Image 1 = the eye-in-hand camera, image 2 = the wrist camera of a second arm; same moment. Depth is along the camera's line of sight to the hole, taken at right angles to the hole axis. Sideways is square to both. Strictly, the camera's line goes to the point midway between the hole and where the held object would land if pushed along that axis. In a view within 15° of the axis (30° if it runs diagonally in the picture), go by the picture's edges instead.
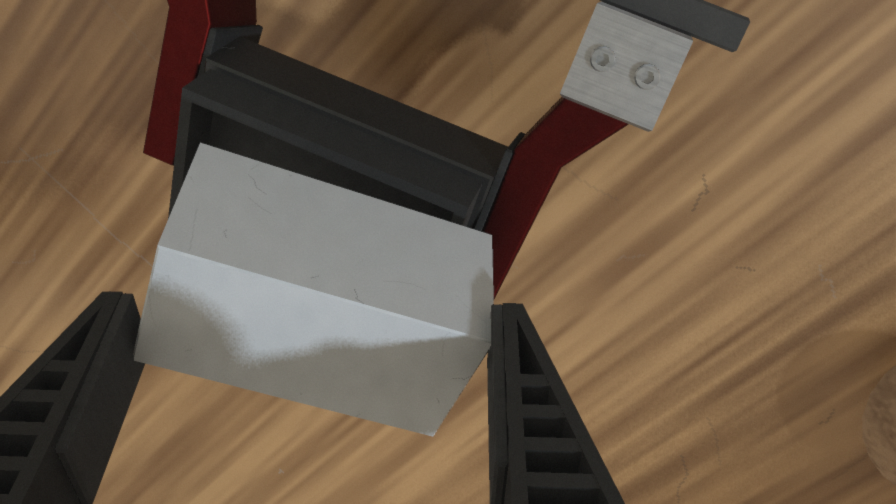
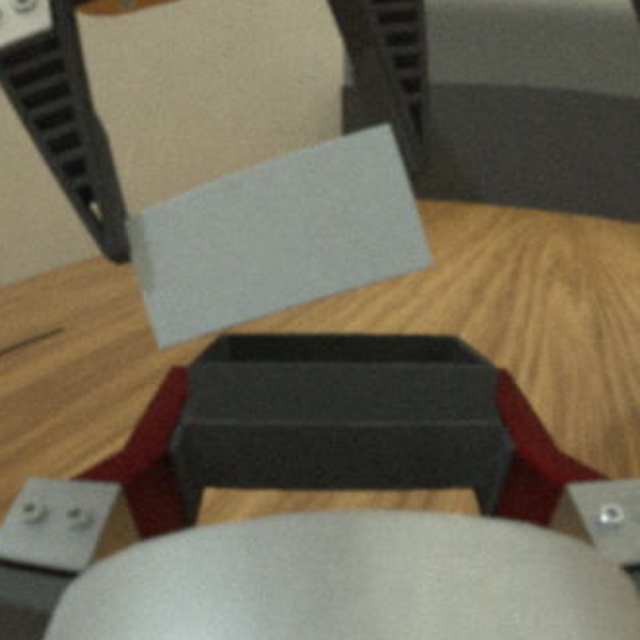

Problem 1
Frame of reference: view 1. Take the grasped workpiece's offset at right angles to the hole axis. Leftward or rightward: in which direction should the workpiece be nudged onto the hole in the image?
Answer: Leftward
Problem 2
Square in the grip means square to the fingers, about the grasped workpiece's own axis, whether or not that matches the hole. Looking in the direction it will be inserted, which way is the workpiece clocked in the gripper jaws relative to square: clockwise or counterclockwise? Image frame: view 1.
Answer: Clockwise
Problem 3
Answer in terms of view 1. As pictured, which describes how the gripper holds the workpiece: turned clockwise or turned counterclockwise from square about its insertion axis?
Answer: It's held turned clockwise from square.
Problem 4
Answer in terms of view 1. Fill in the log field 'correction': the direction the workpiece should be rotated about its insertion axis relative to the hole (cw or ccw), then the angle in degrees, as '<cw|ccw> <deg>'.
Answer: ccw 6.4
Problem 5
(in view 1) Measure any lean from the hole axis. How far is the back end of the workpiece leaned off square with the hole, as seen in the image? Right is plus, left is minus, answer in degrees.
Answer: 18.0°
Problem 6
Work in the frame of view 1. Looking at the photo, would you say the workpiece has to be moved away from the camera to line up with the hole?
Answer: Yes
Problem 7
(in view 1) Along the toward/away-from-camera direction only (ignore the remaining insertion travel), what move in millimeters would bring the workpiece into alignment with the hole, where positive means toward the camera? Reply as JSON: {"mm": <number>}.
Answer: {"mm": -6.2}
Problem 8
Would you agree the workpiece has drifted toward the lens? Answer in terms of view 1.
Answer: Yes
